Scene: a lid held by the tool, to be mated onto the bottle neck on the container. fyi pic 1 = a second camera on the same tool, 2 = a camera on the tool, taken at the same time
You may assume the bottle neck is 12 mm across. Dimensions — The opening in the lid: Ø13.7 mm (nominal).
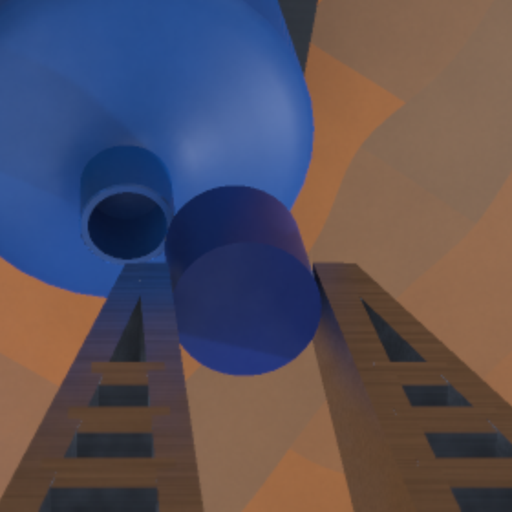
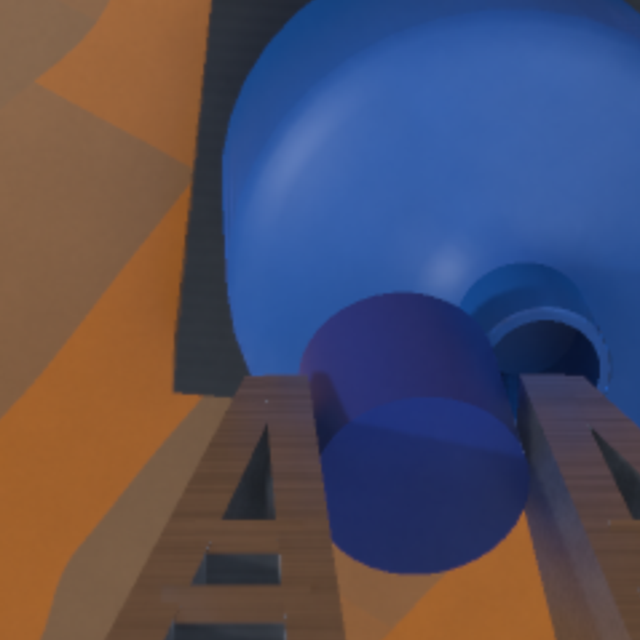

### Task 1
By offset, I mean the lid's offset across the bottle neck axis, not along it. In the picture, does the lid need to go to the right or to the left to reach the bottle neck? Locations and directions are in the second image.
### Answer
It needs to go to the right.
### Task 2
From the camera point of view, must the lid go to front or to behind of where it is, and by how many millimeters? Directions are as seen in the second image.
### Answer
To behind, 5 mm
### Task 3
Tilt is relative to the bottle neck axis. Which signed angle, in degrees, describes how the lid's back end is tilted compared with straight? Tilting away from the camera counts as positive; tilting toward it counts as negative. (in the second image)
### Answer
+7°
